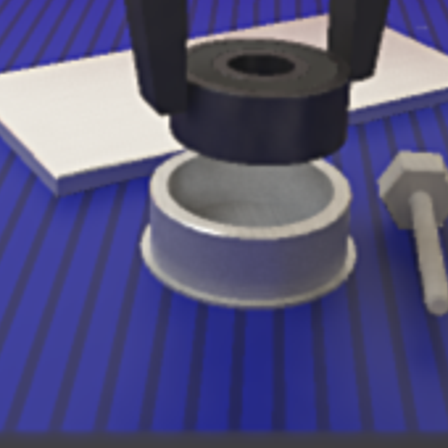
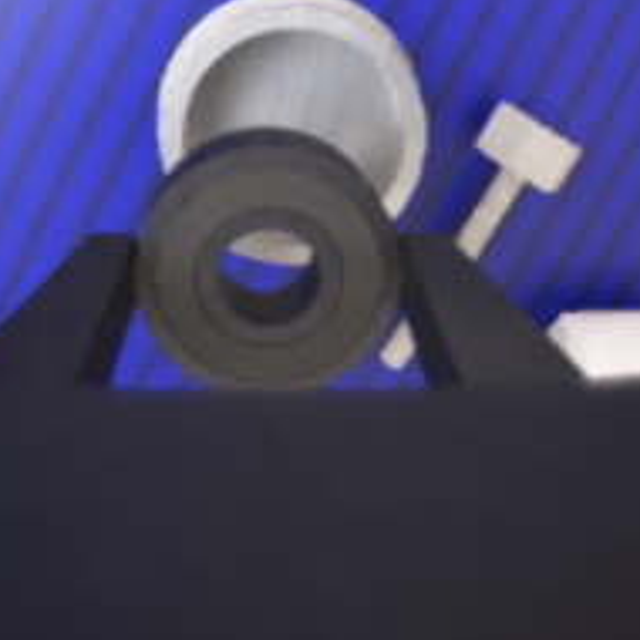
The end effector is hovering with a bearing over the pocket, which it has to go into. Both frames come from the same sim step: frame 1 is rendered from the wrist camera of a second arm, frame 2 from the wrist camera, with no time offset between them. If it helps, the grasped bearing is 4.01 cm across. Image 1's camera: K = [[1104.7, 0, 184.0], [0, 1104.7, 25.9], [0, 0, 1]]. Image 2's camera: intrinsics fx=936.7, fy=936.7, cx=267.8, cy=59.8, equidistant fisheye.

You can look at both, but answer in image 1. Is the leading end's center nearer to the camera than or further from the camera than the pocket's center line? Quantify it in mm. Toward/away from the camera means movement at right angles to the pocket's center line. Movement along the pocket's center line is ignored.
Nearer, 14.0 mm

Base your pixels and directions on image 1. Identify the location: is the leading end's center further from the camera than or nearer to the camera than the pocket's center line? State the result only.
Nearer

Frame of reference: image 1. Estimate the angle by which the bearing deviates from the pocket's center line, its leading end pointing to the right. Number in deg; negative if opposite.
-1

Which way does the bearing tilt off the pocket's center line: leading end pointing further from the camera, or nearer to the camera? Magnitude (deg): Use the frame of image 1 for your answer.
Nearer, 3 deg
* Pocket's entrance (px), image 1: [250, 185]
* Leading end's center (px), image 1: [257, 129]
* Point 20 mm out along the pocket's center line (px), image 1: [253, 110]
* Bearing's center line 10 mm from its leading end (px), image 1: [259, 88]
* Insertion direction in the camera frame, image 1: [-0.01, 0.94, 0.33]
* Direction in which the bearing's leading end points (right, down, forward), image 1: [-0.03, 0.96, 0.29]
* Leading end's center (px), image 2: [265, 247]
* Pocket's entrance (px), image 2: [293, 139]
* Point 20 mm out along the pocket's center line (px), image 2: [298, 168]
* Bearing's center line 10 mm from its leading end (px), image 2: [267, 267]
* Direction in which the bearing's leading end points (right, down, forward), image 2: [-0.04, -0.11, 0.99]
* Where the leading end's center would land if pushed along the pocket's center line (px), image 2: [263, 208]
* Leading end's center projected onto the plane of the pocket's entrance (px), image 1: [254, 214]

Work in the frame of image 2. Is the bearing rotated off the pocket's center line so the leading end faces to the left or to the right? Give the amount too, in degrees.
Left, 2 deg
